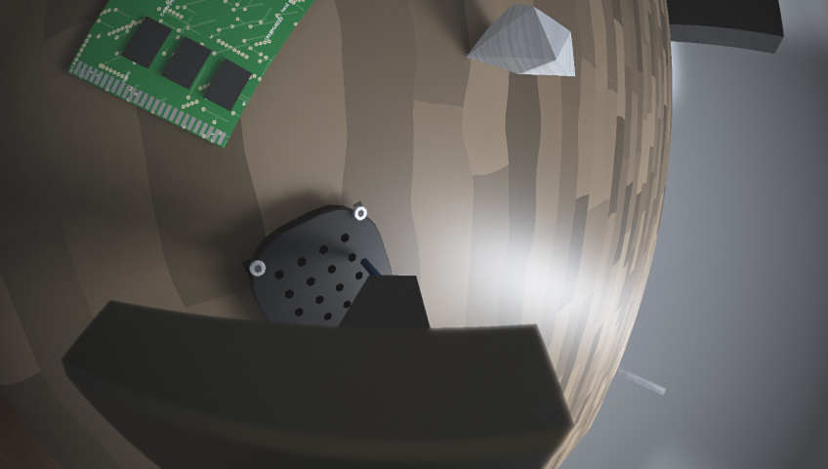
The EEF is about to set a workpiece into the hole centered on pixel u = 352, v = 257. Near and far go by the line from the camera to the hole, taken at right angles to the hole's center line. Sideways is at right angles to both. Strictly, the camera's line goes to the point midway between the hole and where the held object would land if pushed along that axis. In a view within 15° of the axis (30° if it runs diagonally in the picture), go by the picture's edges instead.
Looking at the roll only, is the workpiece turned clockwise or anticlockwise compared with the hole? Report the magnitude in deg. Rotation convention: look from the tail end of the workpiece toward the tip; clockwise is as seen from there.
Hard to tell from this view: probably between 21° clockwise and 11° anticlockwise. I'd look again from closer, or from another side.
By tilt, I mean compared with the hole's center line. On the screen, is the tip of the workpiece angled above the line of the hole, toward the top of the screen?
Yes
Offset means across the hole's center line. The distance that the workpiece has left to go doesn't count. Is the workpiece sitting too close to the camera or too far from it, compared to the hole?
Too far
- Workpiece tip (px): (363, 261)
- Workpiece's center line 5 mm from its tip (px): (370, 268)
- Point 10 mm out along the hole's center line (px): (367, 267)
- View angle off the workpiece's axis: 39°
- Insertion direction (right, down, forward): [-0.62, -0.25, 0.74]
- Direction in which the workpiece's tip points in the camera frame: [-0.53, -0.41, 0.74]
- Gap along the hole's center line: 2.7 mm
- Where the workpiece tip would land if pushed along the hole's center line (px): (360, 259)
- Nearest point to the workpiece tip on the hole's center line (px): (356, 260)
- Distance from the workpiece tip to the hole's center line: 3.3 mm
